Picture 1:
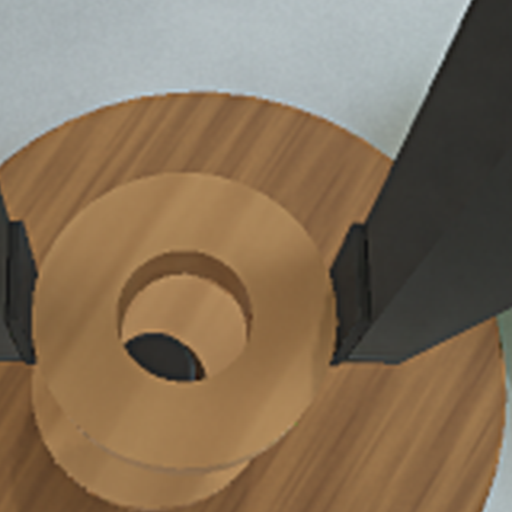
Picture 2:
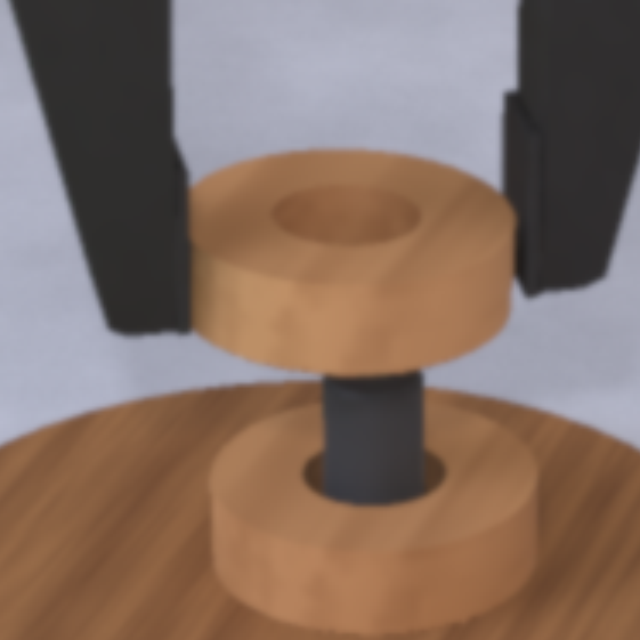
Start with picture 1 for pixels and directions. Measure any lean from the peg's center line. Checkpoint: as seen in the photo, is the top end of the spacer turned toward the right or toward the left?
left
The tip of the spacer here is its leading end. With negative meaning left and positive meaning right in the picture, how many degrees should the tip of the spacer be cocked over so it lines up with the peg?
-2.1°
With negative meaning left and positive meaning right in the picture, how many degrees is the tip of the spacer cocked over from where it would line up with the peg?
2.1°
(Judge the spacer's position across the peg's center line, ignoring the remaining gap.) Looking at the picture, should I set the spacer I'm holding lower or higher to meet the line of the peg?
lower
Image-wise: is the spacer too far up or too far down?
Too far up
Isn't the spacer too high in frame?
Yes
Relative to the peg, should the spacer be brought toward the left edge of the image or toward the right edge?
It should be brought toward the left edge.
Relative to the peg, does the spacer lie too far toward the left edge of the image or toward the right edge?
It lies too far toward the right edge.
